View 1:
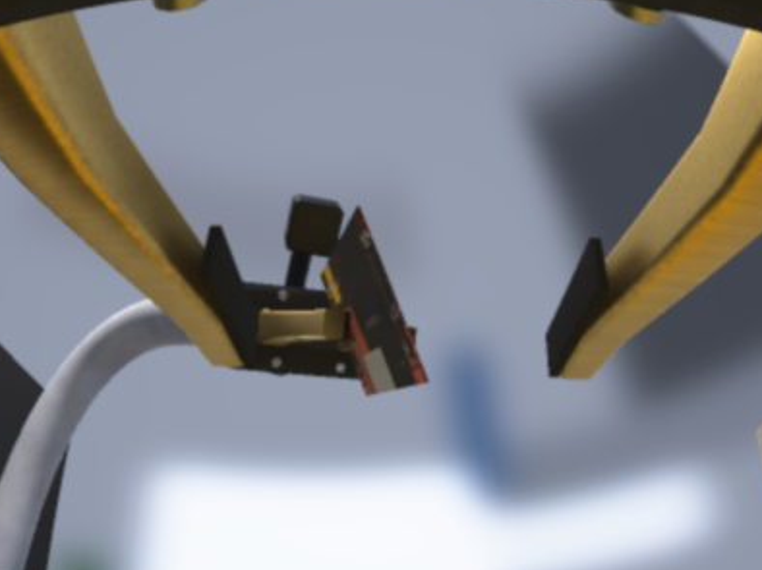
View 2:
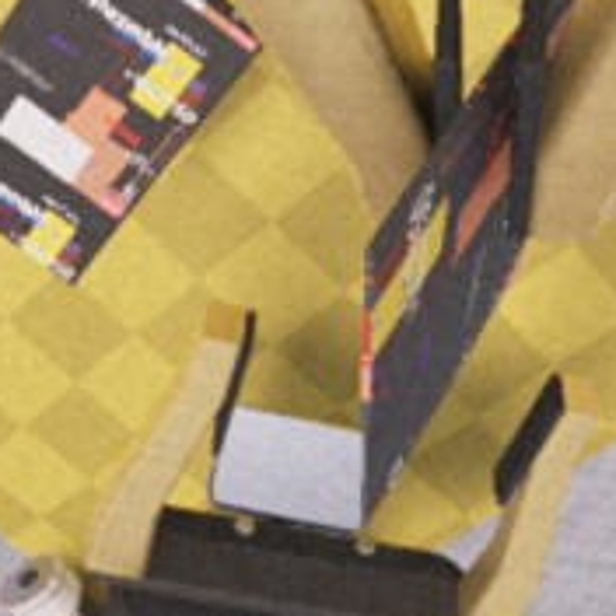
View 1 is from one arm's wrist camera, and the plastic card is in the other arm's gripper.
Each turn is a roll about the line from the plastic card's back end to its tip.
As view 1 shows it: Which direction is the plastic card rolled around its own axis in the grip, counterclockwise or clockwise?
Counterclockwise
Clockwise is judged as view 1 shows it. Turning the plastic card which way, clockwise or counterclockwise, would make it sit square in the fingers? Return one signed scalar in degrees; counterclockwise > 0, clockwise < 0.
-25.2
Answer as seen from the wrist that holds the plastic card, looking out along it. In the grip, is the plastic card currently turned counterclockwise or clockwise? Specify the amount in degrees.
Clockwise, 25.2 degrees
